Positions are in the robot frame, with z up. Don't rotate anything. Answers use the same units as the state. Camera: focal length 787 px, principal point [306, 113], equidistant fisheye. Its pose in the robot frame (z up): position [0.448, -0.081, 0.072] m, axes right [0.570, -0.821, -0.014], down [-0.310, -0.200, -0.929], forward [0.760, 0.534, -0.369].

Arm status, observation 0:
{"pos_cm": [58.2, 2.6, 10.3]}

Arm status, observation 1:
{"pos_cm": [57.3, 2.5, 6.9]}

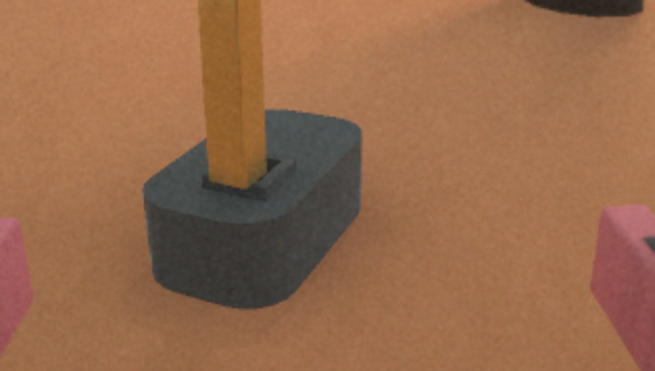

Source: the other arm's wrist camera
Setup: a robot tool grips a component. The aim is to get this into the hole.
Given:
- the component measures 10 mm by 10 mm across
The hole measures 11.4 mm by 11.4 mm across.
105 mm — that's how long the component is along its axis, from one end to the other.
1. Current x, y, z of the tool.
[57.3, 2.5, 6.9]
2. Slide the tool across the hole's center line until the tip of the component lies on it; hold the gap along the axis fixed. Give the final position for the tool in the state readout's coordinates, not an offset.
[57.9, 2.7, 6.9]
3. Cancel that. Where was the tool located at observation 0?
[58.2, 2.6, 10.3]
